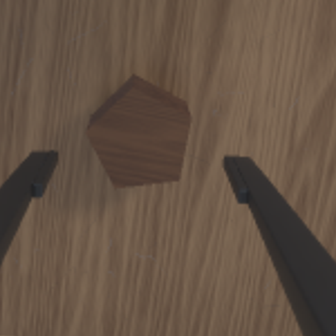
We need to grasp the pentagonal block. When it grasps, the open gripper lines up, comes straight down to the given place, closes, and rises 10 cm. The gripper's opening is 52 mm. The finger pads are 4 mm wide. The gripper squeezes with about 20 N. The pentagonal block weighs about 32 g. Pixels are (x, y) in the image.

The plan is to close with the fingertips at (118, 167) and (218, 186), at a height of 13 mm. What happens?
A finger hits the pentagonal block on the way in.
